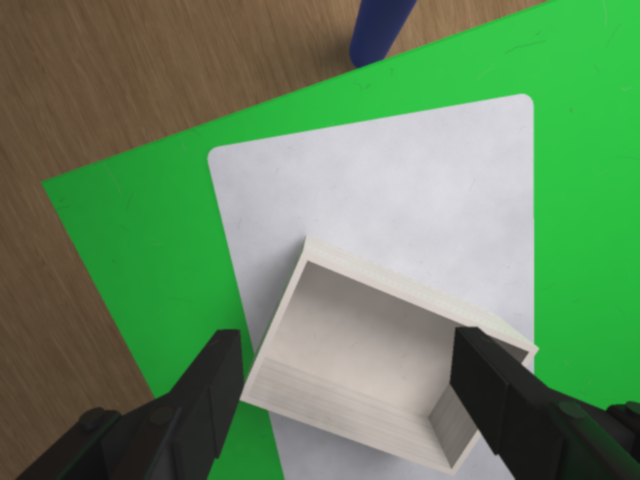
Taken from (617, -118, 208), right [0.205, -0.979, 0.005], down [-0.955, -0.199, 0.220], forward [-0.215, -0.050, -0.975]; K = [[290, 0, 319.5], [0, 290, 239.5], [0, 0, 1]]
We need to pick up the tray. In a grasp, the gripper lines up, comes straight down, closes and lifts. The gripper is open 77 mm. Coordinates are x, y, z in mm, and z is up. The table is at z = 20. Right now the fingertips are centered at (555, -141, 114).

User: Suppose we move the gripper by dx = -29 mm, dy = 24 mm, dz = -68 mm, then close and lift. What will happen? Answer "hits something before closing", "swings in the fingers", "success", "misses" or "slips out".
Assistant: success

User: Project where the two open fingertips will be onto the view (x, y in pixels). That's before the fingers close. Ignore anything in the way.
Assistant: (224, 323) and (349, 322)

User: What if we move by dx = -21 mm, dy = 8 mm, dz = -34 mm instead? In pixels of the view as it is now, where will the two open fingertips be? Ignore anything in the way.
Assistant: (238, 349) and (393, 348)

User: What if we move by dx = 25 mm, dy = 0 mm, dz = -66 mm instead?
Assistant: (278, 248) and (413, 247)

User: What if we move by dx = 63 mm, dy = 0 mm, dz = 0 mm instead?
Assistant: (271, 187) and (511, 184)
